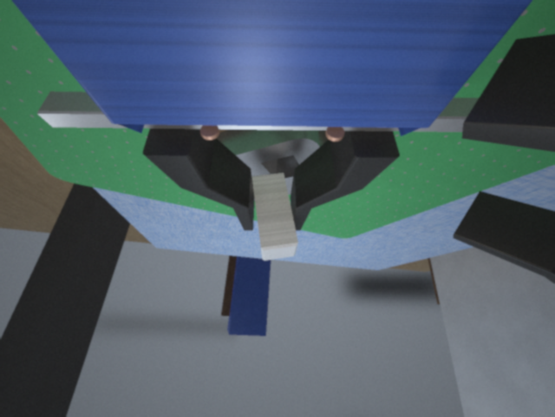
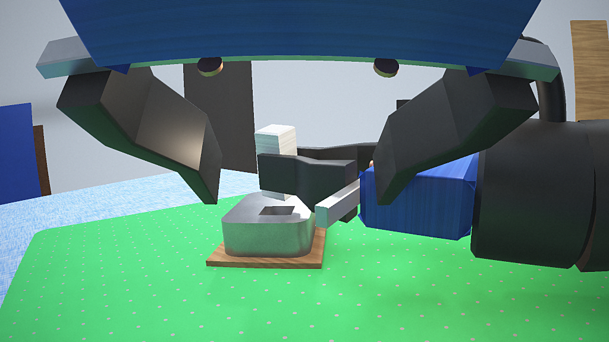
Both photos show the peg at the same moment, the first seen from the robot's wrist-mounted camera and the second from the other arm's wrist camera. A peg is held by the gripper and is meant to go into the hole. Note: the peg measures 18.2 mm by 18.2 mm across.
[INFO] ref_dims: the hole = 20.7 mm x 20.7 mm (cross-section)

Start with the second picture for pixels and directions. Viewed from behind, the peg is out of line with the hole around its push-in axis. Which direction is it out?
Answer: Clockwise
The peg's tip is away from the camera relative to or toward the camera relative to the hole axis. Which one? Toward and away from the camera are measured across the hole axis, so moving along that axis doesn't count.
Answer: Away
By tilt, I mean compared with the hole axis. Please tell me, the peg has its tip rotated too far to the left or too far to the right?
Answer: Too far to the right.
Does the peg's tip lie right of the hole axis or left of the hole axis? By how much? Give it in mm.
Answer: 3.4 mm right
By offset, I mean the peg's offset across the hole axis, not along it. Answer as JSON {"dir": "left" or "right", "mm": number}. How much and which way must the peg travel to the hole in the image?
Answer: {"dir": "left", "mm": 3.4}
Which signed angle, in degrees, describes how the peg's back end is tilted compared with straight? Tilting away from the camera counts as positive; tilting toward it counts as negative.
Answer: -12.8°
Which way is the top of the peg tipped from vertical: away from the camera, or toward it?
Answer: toward
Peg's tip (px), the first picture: (267, 182)
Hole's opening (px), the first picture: (283, 168)
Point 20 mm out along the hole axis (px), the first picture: (282, 198)
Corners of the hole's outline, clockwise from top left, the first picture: (260, 163), (293, 155), (305, 174), (275, 180)
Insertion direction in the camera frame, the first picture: [0.05, -0.91, 0.41]
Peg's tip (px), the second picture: (281, 193)
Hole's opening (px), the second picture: (277, 210)
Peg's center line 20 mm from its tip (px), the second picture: (278, 165)
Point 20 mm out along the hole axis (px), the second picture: (275, 180)
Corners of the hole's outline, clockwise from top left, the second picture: (265, 206), (295, 205), (291, 215), (258, 215)
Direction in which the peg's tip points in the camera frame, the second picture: [0.07, 0.92, 0.39]
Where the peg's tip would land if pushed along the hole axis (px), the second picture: (282, 206)
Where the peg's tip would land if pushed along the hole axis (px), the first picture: (268, 170)
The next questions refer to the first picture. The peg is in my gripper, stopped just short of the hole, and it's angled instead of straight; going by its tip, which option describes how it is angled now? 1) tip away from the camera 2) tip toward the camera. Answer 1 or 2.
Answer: 1
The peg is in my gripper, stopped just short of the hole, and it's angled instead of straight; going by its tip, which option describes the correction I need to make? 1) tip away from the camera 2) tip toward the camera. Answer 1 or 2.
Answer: 2
